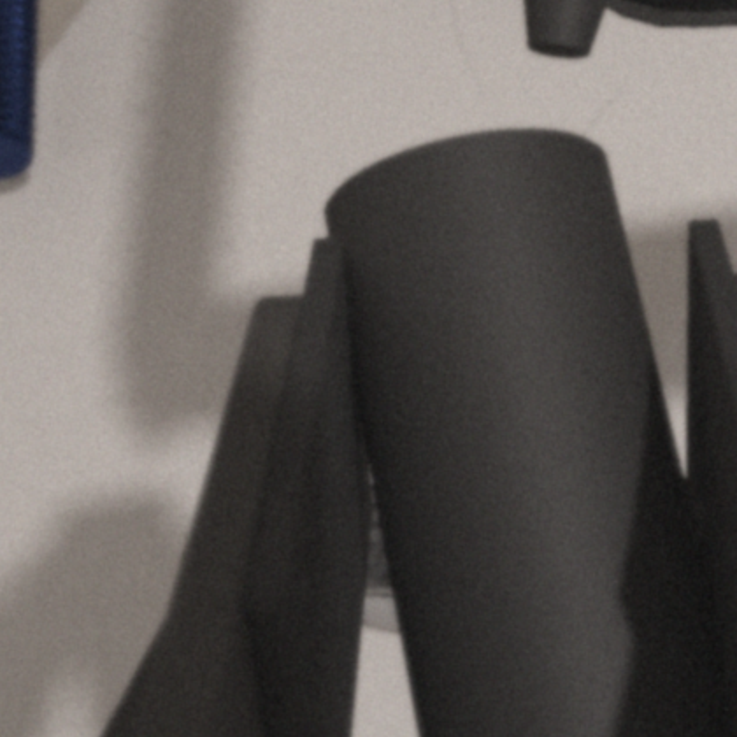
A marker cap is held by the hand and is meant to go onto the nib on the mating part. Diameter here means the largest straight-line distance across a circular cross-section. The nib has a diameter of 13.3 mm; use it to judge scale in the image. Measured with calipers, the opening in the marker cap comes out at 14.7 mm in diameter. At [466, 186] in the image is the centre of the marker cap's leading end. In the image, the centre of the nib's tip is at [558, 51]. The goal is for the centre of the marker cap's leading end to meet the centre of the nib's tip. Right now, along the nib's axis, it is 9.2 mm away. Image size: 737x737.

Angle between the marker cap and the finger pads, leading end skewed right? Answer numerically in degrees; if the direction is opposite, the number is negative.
-9
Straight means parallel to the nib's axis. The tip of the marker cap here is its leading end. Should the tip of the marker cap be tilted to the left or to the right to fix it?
The tip should be tilted to the right.
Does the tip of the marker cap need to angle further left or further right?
Further right
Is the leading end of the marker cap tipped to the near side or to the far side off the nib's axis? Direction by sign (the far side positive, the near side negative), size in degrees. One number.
+12
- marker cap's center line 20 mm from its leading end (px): [532, 501]
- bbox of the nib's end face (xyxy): [527, 42, 589, 59]
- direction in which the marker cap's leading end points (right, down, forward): [-0.21, -0.93, 0.30]
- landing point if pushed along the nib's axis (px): [484, 42]
